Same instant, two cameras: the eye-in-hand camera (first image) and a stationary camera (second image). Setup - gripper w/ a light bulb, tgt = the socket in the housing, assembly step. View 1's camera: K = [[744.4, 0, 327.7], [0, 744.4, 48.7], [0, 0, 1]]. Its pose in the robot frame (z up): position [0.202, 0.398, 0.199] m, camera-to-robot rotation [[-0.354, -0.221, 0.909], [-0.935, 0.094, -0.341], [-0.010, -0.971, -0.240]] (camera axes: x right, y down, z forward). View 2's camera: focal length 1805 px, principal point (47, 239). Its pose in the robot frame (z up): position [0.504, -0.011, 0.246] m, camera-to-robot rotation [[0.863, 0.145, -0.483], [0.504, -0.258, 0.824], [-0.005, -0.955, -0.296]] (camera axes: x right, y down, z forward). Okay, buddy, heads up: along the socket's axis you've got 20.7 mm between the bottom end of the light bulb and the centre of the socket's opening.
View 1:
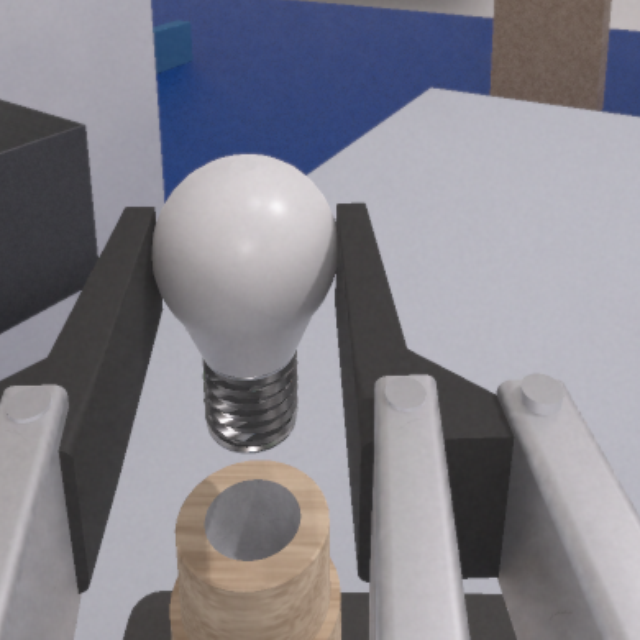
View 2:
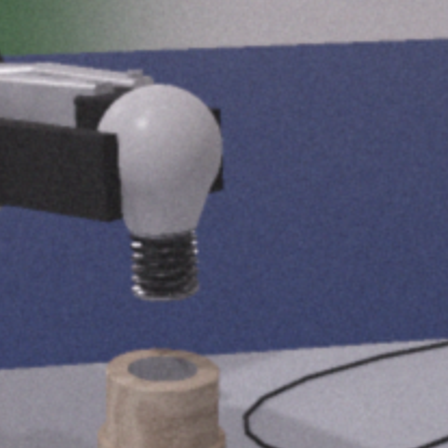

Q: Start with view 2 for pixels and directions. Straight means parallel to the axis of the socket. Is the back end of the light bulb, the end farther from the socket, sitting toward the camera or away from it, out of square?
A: Away from it

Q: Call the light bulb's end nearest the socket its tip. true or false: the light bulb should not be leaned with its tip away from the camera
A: false

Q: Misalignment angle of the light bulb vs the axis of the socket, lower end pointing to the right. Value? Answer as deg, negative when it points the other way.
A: +4

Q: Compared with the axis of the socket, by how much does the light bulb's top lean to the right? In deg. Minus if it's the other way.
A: -4

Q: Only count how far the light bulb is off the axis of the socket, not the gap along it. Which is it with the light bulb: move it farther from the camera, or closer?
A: Move it farther from the camera, 1.2 mm.

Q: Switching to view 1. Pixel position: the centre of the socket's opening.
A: (252, 517)

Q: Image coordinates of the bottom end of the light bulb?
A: (251, 418)

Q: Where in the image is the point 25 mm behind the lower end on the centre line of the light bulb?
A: (248, 303)

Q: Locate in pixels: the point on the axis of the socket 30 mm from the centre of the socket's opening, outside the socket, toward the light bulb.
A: (247, 379)

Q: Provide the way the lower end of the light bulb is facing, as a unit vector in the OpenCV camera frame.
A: [-0.01, 0.95, 0.32]

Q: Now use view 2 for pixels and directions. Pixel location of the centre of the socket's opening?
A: (162, 368)

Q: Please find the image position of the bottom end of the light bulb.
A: (166, 292)

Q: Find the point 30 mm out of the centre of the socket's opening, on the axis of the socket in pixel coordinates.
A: (164, 255)

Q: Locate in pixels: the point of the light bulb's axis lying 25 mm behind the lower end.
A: (160, 193)

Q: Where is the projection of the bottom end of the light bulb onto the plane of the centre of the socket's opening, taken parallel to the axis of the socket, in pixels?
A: (165, 370)

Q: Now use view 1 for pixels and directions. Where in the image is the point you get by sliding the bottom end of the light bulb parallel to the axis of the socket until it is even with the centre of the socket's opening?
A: (255, 511)

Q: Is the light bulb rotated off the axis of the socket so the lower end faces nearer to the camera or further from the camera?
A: Further

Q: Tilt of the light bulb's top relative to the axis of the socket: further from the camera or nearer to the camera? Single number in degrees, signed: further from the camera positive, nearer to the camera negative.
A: -5
